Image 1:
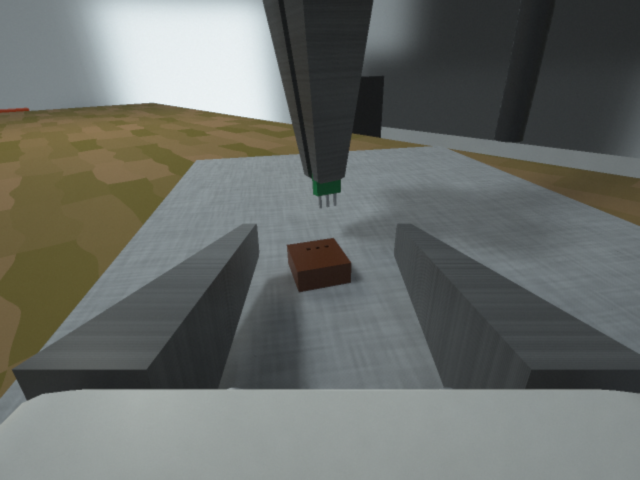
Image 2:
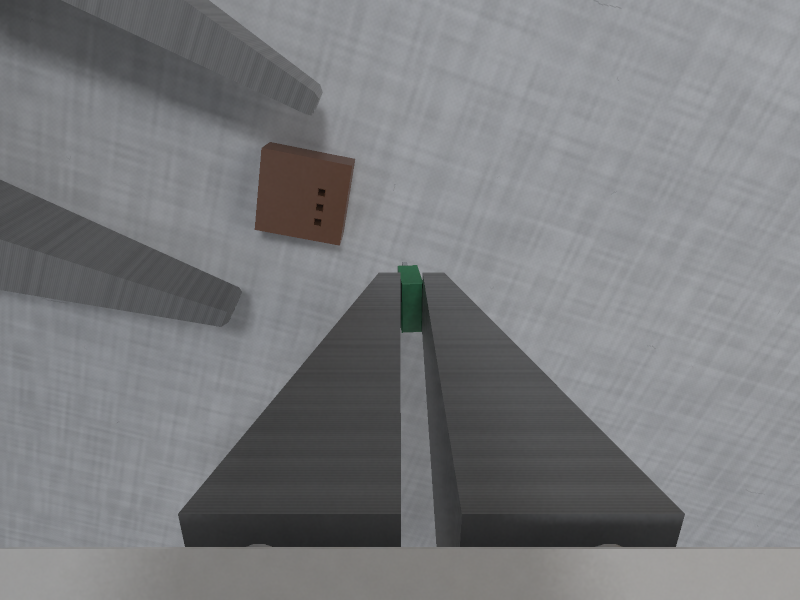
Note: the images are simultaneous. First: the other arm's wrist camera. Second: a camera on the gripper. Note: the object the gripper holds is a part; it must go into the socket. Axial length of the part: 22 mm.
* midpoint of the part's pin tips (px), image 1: (327, 206)
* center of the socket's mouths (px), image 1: (317, 247)
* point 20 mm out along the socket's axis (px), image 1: (316, 213)
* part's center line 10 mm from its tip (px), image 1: (327, 190)
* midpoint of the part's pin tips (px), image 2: (404, 278)
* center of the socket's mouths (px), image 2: (319, 207)
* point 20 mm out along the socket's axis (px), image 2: (309, 225)
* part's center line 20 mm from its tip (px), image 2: (411, 305)
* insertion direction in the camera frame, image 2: [0.01, -0.42, 0.91]
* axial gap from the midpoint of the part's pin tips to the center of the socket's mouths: 9.9 mm
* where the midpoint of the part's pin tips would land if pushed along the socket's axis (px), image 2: (404, 267)
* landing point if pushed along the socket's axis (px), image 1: (328, 221)
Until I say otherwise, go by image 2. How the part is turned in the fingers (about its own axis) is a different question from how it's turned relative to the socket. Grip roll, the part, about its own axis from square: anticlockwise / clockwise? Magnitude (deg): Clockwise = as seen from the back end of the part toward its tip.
0°
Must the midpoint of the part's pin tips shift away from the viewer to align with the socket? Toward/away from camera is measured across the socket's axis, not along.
no
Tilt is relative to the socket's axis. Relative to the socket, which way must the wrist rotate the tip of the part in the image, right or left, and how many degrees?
Right, 6 degrees
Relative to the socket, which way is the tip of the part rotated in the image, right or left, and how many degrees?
Left, 6 degrees
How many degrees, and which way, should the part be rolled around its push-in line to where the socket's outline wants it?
11° clockwise.
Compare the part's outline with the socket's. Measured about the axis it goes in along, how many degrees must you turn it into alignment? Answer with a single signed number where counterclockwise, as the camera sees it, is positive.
-11 degrees
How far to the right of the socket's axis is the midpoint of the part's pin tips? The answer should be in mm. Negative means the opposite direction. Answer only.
32.1
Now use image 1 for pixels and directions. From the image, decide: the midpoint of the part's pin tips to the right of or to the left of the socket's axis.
right
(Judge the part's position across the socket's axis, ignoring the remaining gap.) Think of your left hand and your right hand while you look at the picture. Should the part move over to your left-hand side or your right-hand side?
It should move over to the left-hand side.
